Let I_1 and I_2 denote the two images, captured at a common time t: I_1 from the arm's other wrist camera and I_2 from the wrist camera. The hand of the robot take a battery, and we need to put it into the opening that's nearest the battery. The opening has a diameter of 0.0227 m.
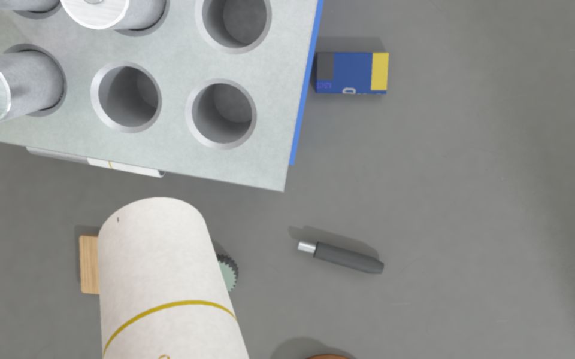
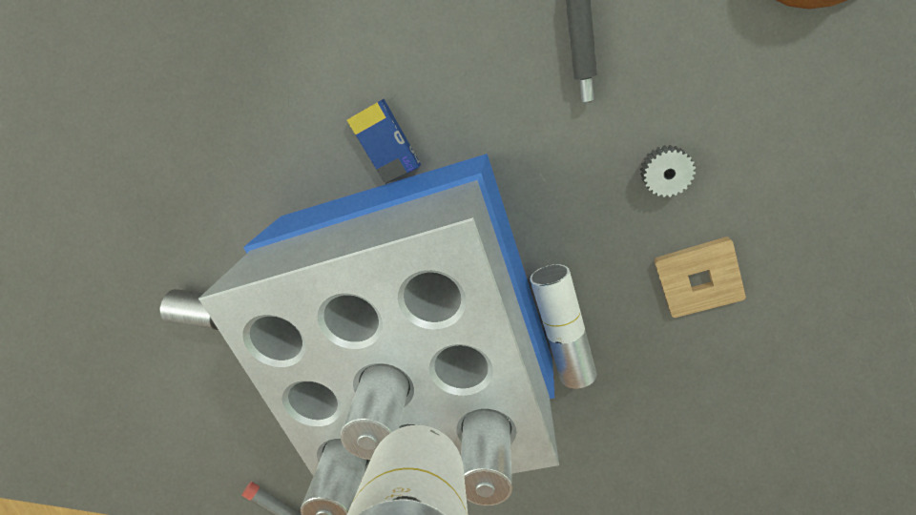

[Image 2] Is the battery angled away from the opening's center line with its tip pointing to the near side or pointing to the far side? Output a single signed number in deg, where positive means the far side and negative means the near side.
30

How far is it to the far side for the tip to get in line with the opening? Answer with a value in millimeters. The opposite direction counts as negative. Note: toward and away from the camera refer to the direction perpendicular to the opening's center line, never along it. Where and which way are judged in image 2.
7

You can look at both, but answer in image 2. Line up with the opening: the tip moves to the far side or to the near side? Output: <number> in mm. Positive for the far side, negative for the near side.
7

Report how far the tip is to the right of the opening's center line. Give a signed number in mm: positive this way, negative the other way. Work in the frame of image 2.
5
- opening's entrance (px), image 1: (220, 114)
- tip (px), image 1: (153, 237)
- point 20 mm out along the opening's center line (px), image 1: (209, 126)
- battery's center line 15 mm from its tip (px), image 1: (164, 295)
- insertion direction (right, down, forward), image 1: [0.06, -0.31, 0.95]
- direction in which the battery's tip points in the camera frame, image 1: [-0.34, -0.57, 0.74]
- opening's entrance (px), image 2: (431, 300)
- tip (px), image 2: (416, 472)
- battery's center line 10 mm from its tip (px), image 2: (413, 492)
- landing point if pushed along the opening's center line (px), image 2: (448, 287)
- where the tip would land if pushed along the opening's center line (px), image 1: (228, 138)

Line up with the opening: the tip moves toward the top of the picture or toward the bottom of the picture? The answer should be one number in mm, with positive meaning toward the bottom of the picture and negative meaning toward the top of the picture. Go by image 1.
-9
